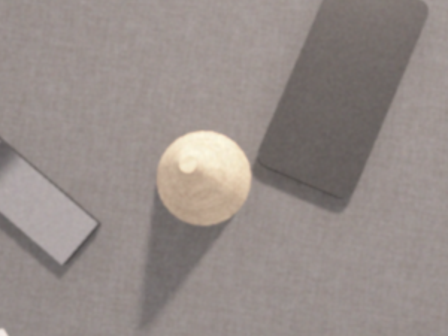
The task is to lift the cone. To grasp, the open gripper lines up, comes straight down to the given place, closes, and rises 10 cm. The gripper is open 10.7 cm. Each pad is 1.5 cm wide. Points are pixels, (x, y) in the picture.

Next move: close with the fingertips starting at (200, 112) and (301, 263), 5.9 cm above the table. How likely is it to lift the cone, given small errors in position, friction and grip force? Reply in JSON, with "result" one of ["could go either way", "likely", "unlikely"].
{"result": "unlikely"}
